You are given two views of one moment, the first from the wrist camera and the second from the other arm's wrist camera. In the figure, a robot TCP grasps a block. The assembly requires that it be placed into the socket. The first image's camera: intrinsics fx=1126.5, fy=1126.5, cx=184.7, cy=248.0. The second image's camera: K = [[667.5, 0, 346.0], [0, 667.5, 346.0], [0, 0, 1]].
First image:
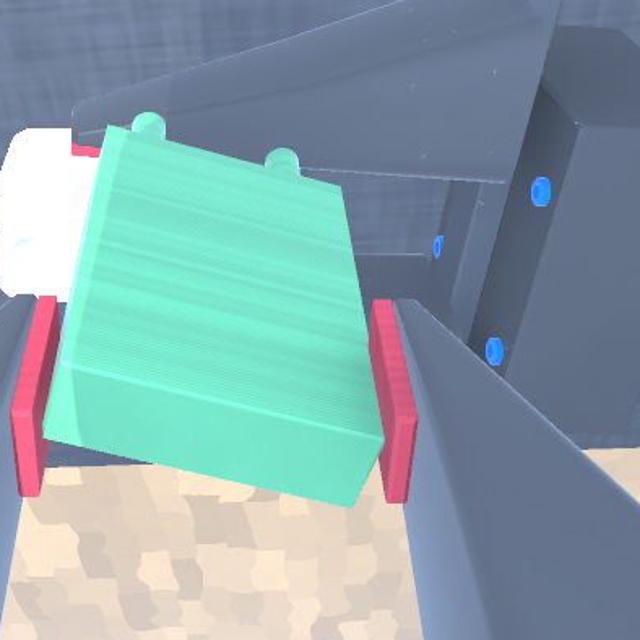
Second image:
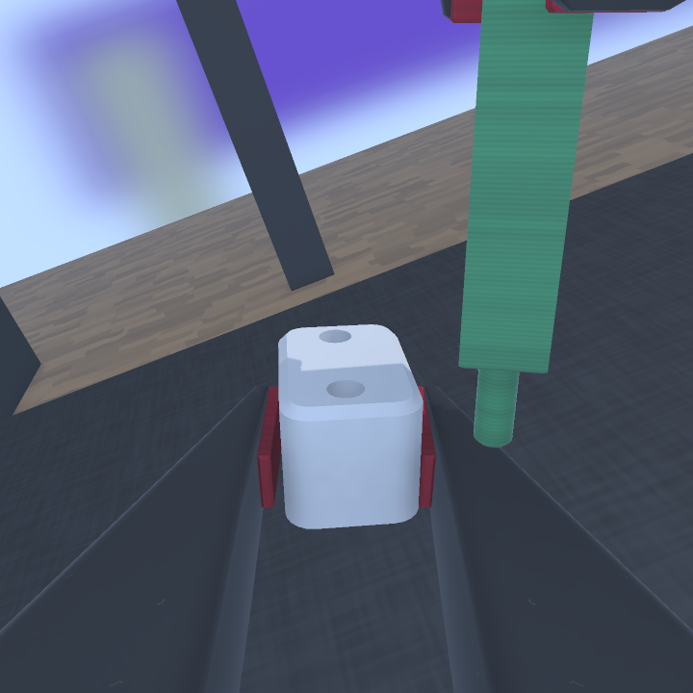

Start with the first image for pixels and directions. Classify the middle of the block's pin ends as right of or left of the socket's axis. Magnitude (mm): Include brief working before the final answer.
Tip at (215, 143), socket at (95, 254)
Gap along the axis ≈ 1.4 mm
Pushed straight in, it lands at (215, 139)
Its miss has a component of 107.7 px right
Scale that way ≈ 5.9 px/mm
Offset = 107.7 / 5.9 = 18.3 mm
Answer: right, 18.3 mm

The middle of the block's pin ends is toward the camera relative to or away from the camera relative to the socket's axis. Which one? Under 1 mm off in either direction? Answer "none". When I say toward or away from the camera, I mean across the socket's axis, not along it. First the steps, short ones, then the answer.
The first image: tip at (215, 143), socket at (95, 254)
The second image: tip at (491, 401), socket at (339, 360)
Let g be the gap along the axis, d the offset away from the first image's camera, and s the offset to the right in the first image
s ≈ 18.2 mm
In the first image it looks -21.3 mm out along the axis: 0.54 g + 0.84 d - 0.07 s = -21.3
In the second image it looks -7.0 mm out along the axis: 0.9 g + 0.01 d - 0.43 s = -7.0
Solving: g = 1.2 mm, d = -24.6 mm
Answer: toward

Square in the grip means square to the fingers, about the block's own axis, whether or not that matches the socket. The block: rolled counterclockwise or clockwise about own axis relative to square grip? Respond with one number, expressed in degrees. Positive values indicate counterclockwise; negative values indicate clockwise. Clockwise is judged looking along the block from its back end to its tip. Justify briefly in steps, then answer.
Across its tip, its midline runs from (133, 121) to (296, 165)
Square in the fingers, that would run from (130, 142) to (301, 144)
So it's rolled about 16° clockwise
Answer: -16

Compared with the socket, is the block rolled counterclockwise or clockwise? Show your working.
Across its tip, its midline runs from (133, 121) to (296, 165)
Matched to the socket, that would run from (130, 142) to (301, 144)
So it's rolled about 16° clockwise
Answer: clockwise
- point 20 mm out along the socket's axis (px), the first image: (83, 320)
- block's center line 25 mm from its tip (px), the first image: (214, 220)
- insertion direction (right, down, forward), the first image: [0.03, -0.52, 0.85]
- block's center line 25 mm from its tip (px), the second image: (505, 249)
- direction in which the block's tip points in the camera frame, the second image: [0.01, 0.91, 0.42]
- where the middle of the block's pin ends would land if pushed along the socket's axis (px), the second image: (490, 409)

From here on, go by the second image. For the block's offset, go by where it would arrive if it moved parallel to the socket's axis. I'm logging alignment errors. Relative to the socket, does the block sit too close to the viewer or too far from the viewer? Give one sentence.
It sits too close to the viewer.

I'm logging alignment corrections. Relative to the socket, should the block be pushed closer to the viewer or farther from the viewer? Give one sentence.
It should be pushed farther from the viewer.
